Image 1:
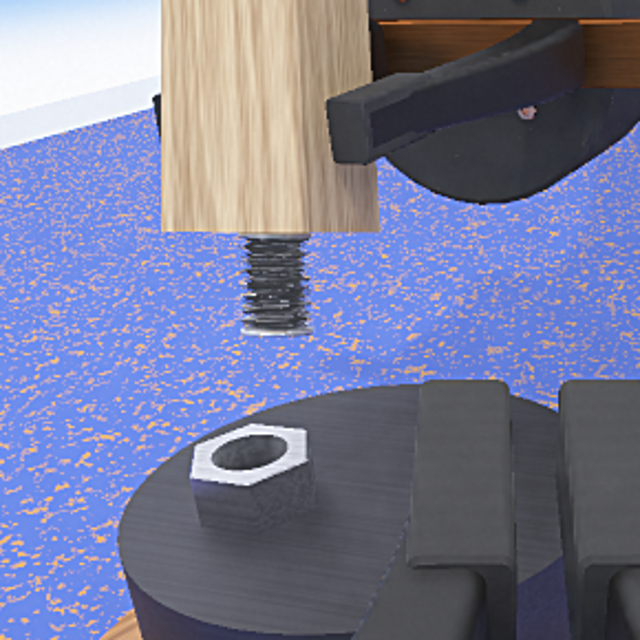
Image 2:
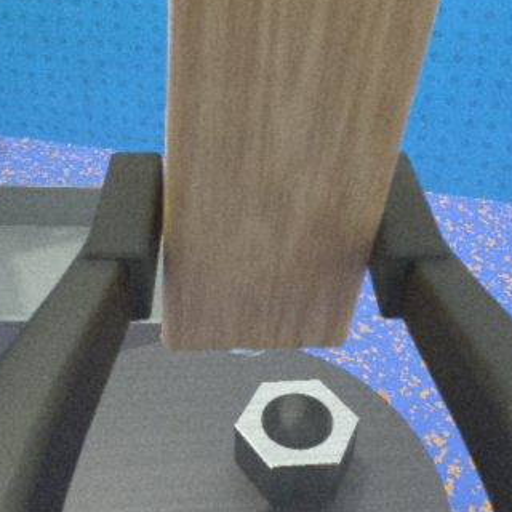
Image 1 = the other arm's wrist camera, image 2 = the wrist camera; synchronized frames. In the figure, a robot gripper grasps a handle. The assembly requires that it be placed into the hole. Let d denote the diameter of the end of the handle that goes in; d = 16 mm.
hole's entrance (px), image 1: (249, 452)
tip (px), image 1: (277, 334)
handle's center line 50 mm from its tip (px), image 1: (270, 88)
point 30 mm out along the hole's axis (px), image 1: (224, 329)
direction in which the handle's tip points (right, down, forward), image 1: [0.00, 0.98, 0.18]
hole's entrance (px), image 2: (297, 420)
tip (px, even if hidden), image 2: (243, 326)
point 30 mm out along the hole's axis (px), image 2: (303, 324)
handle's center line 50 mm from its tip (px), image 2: (264, 169)
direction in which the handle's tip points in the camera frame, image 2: [-0.08, 0.65, 0.76]
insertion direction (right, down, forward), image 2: [-0.01, 0.86, 0.51]
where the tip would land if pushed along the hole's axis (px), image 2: (242, 422)
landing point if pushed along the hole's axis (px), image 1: (300, 458)
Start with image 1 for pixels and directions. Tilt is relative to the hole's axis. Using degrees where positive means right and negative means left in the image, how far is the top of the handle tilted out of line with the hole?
9°
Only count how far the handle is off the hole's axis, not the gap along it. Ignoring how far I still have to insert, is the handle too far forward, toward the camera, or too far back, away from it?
It's too far forward.
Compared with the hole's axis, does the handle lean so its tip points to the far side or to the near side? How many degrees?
near side, 17 degrees
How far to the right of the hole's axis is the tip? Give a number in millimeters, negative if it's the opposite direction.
10.6
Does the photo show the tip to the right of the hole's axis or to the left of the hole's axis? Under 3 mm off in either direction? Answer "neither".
right
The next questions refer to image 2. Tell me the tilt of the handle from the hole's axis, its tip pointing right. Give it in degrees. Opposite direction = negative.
-5
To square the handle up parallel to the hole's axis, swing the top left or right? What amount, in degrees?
left, 5 degrees
